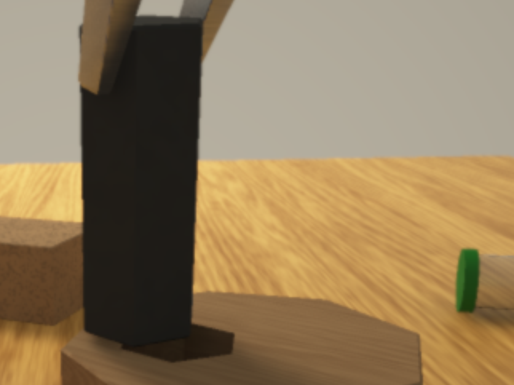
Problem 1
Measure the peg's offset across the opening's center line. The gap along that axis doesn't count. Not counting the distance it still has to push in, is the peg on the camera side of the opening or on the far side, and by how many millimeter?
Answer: On the far side, 8.8 mm.
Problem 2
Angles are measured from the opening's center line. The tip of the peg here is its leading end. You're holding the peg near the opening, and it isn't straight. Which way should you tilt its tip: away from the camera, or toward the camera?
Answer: toward
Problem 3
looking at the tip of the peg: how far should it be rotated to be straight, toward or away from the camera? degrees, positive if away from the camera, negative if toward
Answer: -6°
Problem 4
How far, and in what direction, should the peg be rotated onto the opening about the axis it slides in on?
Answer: 3 degrees clockwise
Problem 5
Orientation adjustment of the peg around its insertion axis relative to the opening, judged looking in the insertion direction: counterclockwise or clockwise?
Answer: clockwise
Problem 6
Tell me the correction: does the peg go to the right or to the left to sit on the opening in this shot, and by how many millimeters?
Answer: To the right, 13.4 millimeters
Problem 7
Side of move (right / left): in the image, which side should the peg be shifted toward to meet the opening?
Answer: Right
